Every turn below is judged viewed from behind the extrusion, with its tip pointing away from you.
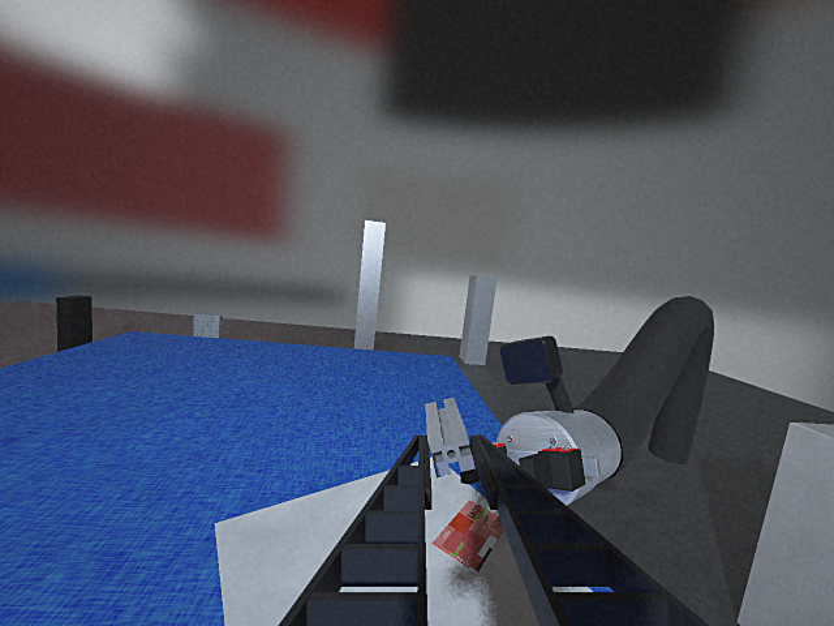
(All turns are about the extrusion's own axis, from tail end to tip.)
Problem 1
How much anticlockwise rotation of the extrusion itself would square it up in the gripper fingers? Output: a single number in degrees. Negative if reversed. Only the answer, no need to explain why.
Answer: -13

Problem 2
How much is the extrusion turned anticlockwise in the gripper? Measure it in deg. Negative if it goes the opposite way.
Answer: 13
